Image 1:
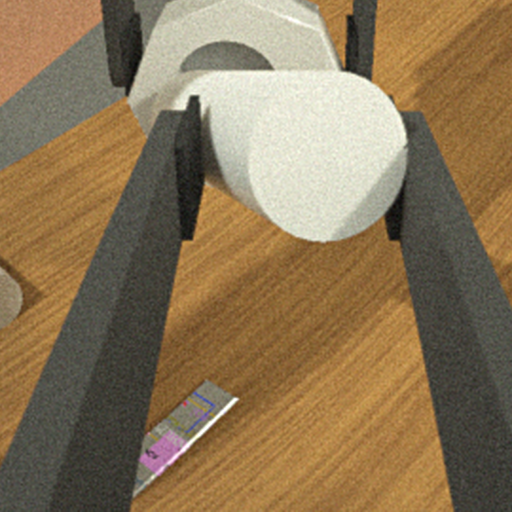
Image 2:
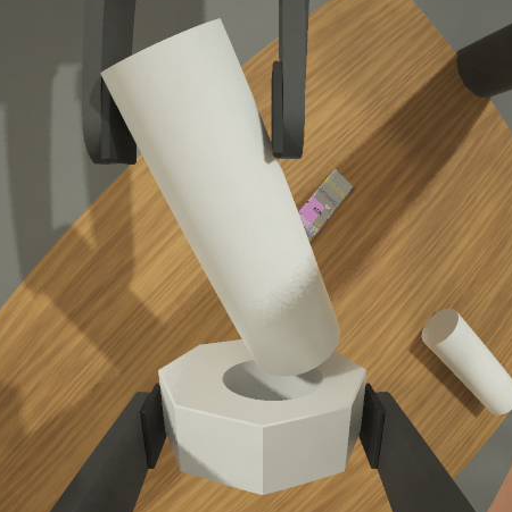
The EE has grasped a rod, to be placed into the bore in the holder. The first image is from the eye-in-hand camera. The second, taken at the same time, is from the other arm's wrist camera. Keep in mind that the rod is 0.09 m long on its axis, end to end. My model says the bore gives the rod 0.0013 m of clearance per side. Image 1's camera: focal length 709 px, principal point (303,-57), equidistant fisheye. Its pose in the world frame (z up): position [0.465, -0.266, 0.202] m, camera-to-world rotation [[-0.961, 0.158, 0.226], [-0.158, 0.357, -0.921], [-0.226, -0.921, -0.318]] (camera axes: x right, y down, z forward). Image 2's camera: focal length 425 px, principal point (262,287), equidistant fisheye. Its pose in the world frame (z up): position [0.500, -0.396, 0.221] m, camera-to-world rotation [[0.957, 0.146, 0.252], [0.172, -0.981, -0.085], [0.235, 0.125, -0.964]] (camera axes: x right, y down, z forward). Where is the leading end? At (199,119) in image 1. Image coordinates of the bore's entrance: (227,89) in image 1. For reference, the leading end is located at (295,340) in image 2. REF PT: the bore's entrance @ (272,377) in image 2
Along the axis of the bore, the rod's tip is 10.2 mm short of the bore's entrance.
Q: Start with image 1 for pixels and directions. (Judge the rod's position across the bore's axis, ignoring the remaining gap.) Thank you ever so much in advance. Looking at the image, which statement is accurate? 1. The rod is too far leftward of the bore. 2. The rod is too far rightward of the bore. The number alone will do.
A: 1
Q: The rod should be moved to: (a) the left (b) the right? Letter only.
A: b
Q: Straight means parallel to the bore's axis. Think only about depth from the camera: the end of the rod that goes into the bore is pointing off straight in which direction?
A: Away from the camera
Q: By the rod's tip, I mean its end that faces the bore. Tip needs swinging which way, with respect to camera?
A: Toward the camera.
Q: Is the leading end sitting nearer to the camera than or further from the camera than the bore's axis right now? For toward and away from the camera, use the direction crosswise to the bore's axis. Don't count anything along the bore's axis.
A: Further
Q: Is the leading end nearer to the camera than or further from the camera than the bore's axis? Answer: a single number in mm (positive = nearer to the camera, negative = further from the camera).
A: -6.2
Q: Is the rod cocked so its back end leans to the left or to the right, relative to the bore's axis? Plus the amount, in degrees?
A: 15 deg right
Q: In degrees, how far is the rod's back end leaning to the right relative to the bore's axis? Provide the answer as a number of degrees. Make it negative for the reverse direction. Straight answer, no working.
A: 15
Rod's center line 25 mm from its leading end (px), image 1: (223,126)
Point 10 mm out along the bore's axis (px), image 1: (224,105)
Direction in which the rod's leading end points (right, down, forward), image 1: [-0.37, 0.17, 0.91]
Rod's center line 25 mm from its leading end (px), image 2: (267,278)
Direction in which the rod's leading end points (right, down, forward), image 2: [0.35, 0.75, 0.56]
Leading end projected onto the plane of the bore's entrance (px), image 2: (294,370)
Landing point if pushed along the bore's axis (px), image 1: (204,103)
